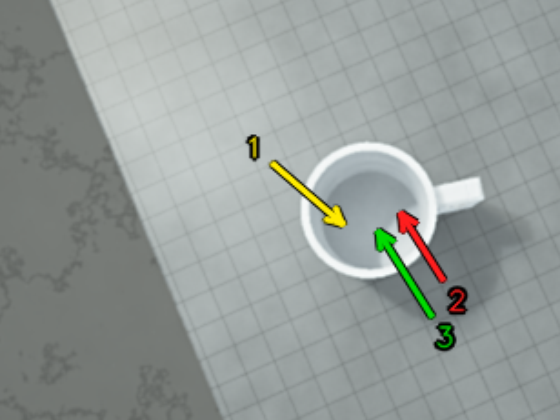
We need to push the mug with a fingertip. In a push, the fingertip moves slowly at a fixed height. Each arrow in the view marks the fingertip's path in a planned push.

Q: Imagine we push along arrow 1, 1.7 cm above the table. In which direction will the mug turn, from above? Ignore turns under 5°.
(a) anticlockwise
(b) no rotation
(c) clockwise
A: a
